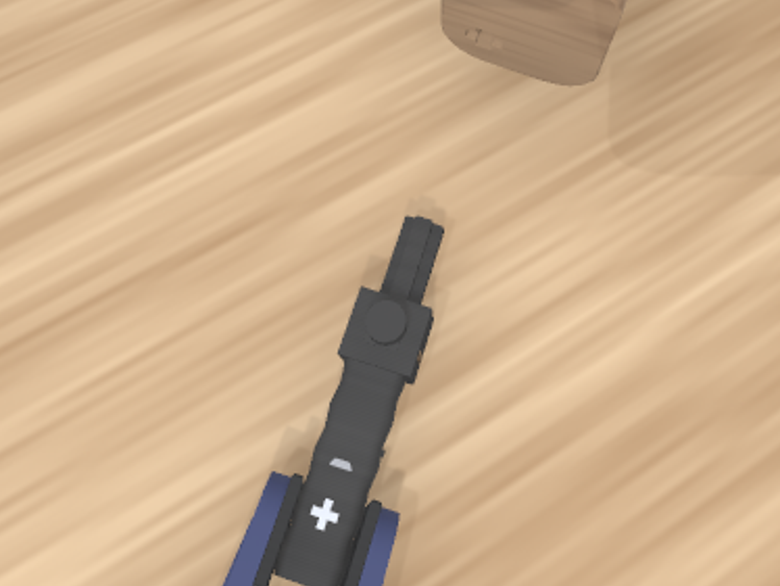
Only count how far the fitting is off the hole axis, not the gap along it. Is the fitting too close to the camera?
No.

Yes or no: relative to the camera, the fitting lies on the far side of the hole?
Yes

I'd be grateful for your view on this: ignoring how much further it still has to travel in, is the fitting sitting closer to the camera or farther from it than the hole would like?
farther

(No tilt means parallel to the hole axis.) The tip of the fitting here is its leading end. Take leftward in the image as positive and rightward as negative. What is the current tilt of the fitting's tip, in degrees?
2°

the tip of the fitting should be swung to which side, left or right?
right

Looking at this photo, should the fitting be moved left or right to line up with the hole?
It should be moved left.
